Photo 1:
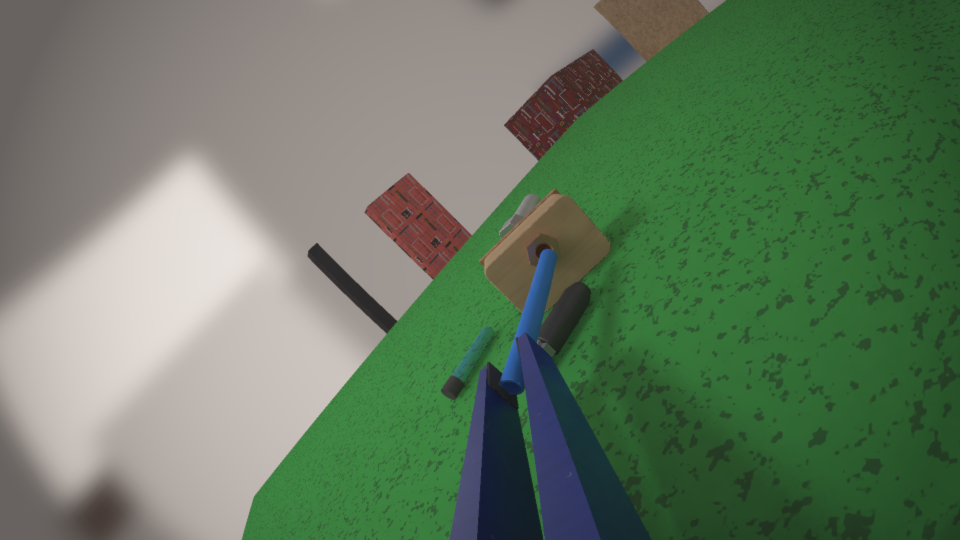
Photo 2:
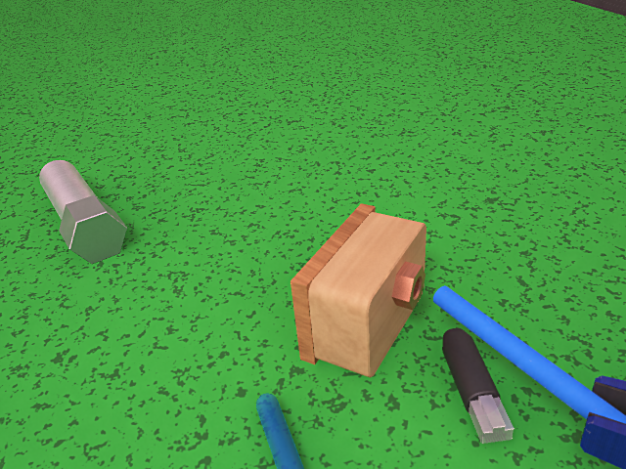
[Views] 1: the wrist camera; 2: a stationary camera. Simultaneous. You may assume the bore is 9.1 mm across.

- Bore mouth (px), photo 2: (417, 288)
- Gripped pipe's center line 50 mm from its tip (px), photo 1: (531, 319)
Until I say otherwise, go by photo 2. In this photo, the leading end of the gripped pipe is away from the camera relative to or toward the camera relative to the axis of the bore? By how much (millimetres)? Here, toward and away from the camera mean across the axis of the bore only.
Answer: Away, 0.7 mm
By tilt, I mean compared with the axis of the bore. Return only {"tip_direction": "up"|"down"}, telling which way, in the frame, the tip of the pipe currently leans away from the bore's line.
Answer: {"tip_direction": "up"}
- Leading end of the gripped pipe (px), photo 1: (548, 256)
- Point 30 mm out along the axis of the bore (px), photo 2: (486, 306)
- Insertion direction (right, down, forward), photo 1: [0.01, -0.24, 0.97]
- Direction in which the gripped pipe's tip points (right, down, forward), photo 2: [-0.56, -0.46, 0.69]
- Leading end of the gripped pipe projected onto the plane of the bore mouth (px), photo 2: (417, 288)
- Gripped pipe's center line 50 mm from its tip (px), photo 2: (537, 366)
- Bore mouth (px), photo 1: (544, 252)
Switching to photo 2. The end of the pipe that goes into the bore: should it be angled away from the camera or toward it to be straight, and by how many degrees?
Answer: Toward the camera, 19.2°
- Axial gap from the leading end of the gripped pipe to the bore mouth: 10.4 mm
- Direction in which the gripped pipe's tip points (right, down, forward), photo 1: [0.29, -0.55, 0.78]
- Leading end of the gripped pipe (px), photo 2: (440, 294)
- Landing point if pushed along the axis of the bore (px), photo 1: (545, 252)
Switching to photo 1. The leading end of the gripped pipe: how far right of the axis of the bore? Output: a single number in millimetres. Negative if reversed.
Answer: 0.7
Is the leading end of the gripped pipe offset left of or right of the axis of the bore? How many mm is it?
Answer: Right, 0.7 mm
